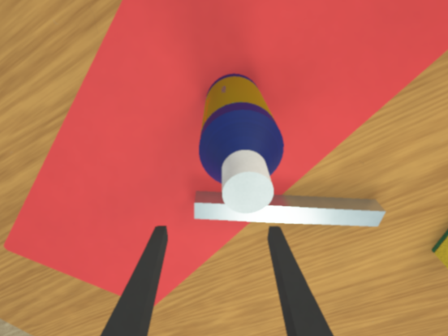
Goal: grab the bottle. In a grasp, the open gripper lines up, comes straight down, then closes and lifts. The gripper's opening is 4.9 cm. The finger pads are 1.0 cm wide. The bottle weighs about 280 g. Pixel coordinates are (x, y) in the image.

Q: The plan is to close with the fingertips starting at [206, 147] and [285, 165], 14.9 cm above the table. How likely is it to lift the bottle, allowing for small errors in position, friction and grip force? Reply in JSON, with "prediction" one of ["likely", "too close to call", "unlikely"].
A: {"prediction": "too close to call"}
